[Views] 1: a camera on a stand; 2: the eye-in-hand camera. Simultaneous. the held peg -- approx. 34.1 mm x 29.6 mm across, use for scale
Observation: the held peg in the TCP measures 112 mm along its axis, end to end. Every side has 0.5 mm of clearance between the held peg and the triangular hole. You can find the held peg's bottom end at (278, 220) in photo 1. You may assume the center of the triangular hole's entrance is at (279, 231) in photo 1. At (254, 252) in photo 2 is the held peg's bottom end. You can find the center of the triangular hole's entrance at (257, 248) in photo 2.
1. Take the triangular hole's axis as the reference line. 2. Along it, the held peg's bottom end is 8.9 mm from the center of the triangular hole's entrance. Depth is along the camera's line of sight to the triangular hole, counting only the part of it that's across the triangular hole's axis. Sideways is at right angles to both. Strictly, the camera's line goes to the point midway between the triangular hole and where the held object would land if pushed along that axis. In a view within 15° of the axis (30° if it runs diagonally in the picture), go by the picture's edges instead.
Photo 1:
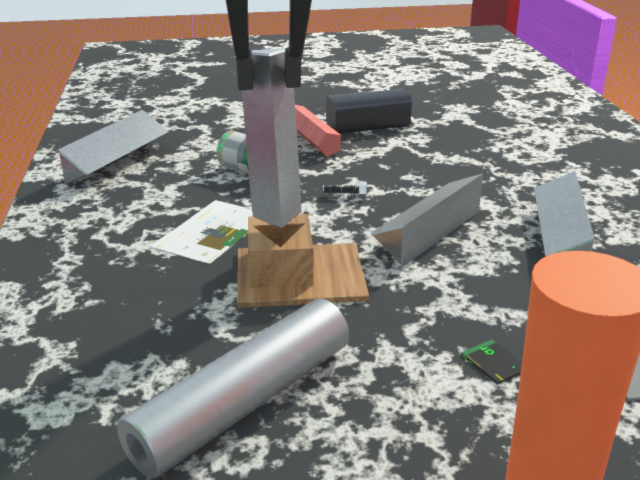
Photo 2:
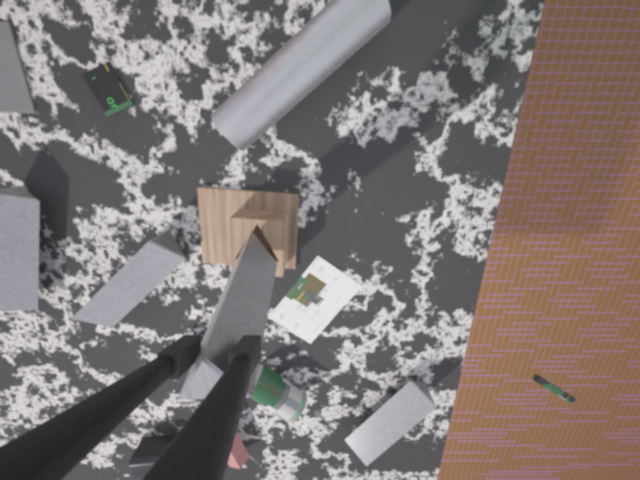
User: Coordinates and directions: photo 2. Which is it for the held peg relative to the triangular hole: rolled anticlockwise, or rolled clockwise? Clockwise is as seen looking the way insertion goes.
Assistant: Anticlockwise
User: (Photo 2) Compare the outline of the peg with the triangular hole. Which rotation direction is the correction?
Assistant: Clockwise
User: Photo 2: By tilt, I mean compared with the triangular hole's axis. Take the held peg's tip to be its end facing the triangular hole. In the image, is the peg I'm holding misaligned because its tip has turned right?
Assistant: No
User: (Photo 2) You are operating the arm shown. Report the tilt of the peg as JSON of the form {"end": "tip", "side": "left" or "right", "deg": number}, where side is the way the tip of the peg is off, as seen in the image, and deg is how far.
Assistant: {"end": "tip", "side": "left", "deg": 6}
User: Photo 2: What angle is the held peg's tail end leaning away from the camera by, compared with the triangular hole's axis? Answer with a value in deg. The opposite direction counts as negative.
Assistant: 8
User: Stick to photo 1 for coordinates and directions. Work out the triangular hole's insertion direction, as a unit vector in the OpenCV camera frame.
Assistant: [0.00, 0.87, 0.50]
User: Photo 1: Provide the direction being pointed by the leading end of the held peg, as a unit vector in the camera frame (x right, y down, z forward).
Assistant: [0.05, 0.94, 0.35]
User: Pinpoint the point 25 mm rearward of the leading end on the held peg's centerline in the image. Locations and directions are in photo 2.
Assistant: (248, 271)
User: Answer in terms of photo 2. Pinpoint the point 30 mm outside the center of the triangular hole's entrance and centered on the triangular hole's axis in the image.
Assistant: (248, 263)
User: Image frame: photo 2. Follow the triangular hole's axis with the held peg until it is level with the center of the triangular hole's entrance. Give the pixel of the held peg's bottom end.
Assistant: (257, 248)
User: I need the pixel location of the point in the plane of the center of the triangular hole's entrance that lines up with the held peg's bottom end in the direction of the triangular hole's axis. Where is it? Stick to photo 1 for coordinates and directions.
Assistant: (279, 231)
